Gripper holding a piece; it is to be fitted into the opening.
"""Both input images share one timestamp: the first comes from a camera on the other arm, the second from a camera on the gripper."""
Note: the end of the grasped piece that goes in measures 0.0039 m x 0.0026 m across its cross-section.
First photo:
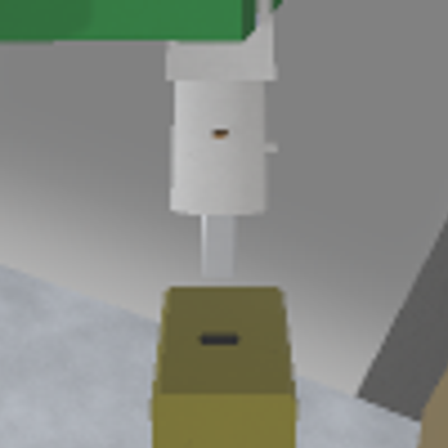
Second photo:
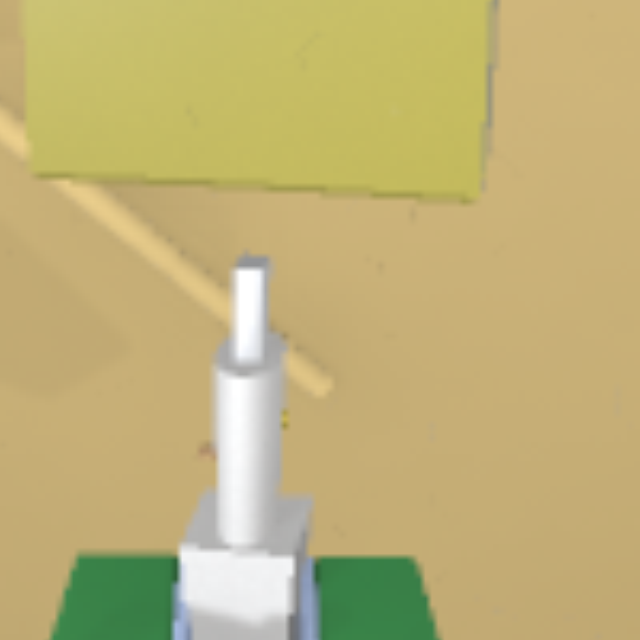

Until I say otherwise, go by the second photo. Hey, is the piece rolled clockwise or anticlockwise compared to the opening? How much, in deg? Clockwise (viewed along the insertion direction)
Unclear from this view: probably between 18 deg clockwise and 13 deg anticlockwise. A closer look or another angle would help.

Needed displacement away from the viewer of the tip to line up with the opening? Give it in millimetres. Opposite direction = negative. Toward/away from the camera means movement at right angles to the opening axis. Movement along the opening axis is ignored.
0

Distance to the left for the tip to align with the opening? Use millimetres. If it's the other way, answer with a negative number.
0

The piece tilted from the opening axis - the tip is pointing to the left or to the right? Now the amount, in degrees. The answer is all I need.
0 deg
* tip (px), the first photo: [218, 273]
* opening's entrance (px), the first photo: [219, 339]
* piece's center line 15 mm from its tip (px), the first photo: [219, 146]
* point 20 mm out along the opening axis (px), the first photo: [219, 173]
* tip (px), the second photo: [252, 262]
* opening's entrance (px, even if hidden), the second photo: [249, 166]
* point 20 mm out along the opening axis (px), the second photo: [247, 398]
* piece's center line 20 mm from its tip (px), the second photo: [248, 485]
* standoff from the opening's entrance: 8 mm
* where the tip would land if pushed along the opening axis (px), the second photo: [253, 166]
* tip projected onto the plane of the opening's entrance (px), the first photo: [219, 338]

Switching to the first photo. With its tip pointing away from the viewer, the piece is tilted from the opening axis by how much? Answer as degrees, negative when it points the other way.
0
